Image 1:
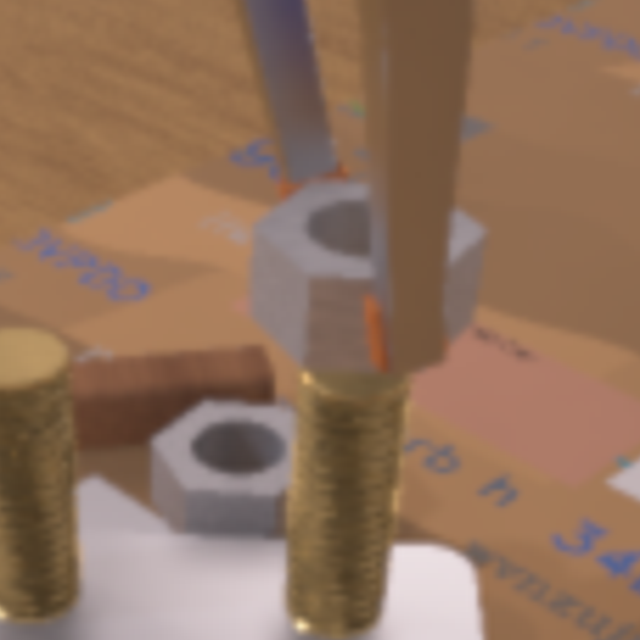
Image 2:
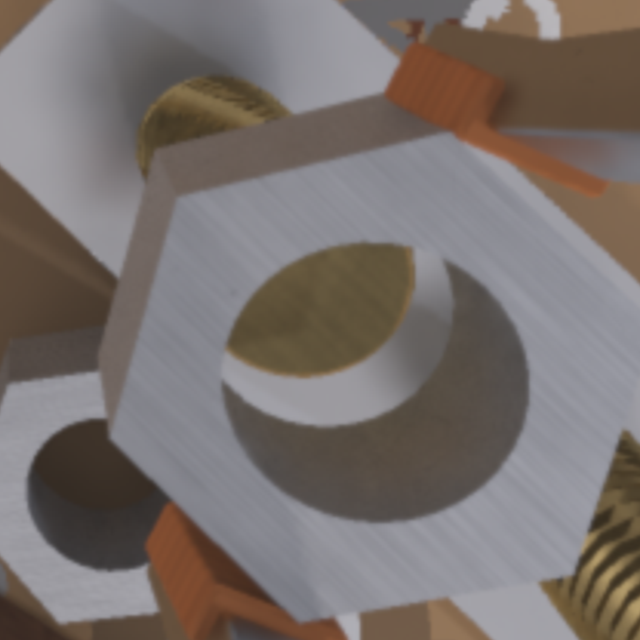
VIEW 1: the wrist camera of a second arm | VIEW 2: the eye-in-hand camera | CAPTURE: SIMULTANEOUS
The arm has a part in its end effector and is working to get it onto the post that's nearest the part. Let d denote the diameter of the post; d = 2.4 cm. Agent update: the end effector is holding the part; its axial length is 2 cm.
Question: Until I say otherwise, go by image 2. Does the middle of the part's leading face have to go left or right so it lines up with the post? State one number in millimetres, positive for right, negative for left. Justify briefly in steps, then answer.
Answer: Leading end at (320, 306), post at (299, 275)
Gap along the axis ≈ 10.8 mm
Pushed straight on, it lands at (299, 274)
Its miss has a component of 0.2 px left
Scale that way ≈ 9.95 px/mm
Offset = 0.2 / 9.95 = 0.0 mm
Answer: 0.0
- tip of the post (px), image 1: (356, 366)
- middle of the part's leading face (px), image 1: (360, 320)
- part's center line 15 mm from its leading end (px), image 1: (366, 253)
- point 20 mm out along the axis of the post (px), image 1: (364, 279)
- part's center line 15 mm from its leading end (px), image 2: (357, 360)
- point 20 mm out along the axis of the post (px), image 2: (342, 338)
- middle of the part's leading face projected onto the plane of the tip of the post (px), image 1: (356, 366)
